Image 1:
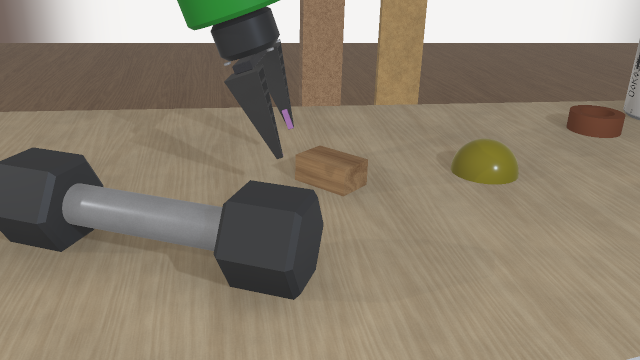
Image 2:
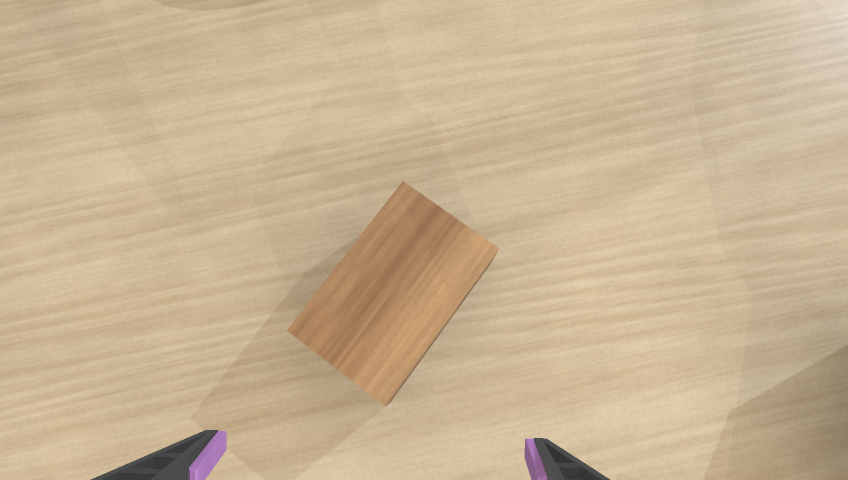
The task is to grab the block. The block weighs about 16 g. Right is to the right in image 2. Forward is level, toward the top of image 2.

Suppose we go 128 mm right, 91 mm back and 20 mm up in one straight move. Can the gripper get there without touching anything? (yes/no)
yes
